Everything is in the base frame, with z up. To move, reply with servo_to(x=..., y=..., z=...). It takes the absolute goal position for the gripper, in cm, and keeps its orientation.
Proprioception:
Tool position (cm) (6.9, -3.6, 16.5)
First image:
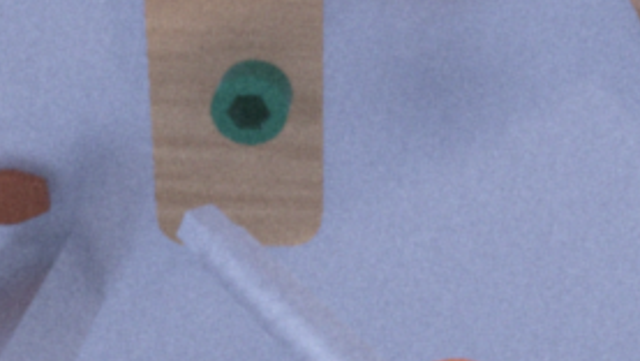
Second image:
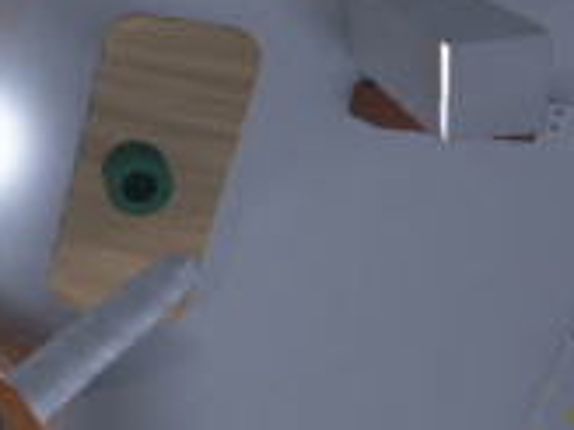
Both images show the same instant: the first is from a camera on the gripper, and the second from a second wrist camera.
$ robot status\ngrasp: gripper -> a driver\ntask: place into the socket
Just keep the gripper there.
servo_to(x=6.9, y=-3.6, z=16.5)
